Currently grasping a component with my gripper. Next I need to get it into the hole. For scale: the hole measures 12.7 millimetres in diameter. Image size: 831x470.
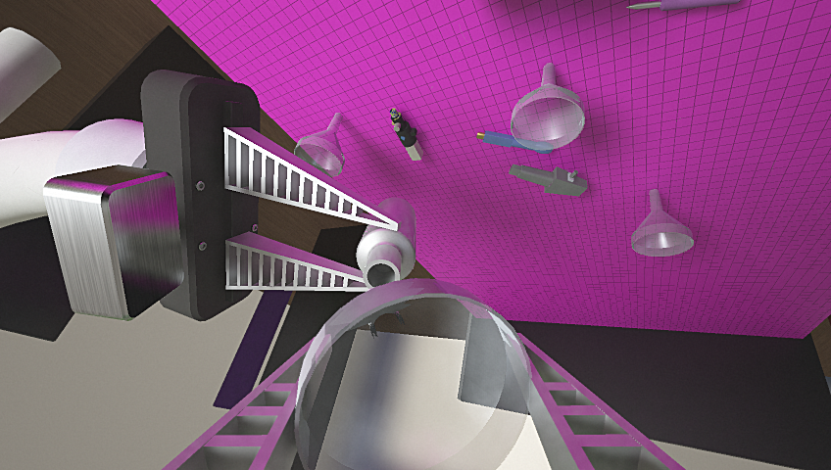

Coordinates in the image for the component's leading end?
[374, 297]

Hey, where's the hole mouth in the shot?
[381, 276]

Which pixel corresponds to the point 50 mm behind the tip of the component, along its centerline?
[403, 363]

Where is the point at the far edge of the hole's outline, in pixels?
[378, 289]

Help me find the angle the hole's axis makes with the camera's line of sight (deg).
25 deg

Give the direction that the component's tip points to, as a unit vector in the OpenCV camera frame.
[-0.25, -0.17, 0.95]

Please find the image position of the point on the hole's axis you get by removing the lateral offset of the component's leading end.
[377, 293]

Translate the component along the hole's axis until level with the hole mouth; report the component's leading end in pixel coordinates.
[378, 280]

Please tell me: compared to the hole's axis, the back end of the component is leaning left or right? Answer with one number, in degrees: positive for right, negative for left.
+13

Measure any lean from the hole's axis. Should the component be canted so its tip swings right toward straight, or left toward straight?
Right

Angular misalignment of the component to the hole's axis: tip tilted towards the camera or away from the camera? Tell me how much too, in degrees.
Away, 11 deg

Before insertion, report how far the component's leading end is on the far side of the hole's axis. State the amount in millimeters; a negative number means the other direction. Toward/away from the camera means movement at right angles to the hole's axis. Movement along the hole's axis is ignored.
+2.0
